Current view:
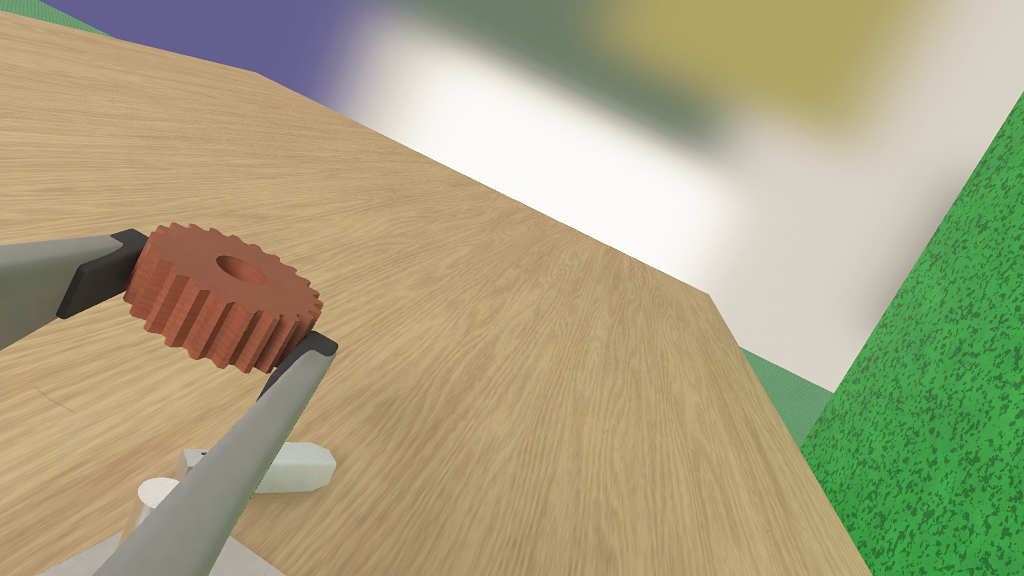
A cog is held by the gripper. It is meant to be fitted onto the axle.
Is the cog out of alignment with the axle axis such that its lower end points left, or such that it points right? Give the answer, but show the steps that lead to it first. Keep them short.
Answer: Lower end at [215, 321]
10 mm back along its center line: [237, 279]
If it were straight, that would be at [231, 276]
The difference has a component of 6.4 px right
At about 5.5 px/mm, that's 6.4 / 5.5 = 1.2 mm
Its rear end leans asin(1.2 / 10) = 7° that way, so its lower end points left
=> left

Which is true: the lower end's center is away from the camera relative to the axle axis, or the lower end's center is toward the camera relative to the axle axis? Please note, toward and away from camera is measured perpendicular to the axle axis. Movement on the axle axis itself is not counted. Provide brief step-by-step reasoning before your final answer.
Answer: Lower end at [215, 321], axle at [165, 493]
Gap along the axis ≈ 31.0 mm
Pushed straight on, it lands at [167, 450]
Its miss has a component of 43.4 px away from the camera
Scale that way ≈ 3.14 px/mm
Offset = 43.4 / 3.14 = 13.8 mm
=> away

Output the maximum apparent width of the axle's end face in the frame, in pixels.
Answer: 55

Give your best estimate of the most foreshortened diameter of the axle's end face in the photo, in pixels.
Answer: 33

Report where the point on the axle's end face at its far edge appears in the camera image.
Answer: [171, 478]

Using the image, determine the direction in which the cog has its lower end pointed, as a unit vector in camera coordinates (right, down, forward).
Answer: [-0.52, 0.82, 0.21]

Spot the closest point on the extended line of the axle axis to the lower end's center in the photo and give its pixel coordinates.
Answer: [217, 355]

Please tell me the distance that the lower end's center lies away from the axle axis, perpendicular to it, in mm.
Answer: 14.1

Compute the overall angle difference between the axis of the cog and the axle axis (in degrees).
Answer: 7
